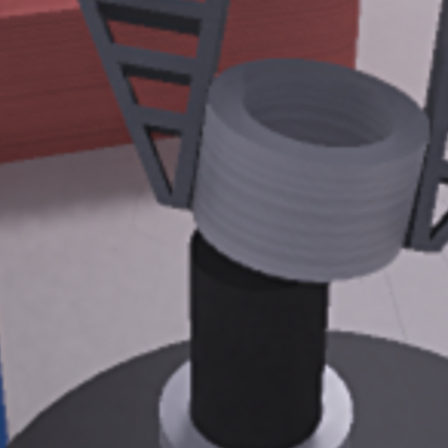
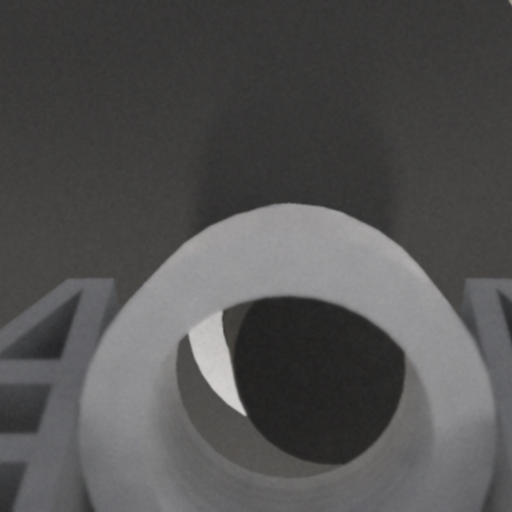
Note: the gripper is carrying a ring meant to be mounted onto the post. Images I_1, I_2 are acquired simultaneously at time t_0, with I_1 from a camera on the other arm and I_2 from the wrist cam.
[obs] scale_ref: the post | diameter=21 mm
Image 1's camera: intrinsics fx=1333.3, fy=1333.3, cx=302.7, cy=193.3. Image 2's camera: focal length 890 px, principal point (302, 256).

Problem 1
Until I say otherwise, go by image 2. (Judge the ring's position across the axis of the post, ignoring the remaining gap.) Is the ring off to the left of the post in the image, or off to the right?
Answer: It's off to the left.

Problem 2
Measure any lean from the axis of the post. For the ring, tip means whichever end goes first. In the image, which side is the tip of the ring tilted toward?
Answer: Right

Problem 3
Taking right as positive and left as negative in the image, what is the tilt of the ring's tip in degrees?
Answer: 7°

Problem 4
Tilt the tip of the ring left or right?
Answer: Left

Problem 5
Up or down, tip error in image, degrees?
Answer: Up 5°

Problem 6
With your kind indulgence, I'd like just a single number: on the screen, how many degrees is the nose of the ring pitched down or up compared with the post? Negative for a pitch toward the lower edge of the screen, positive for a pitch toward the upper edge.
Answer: +5°
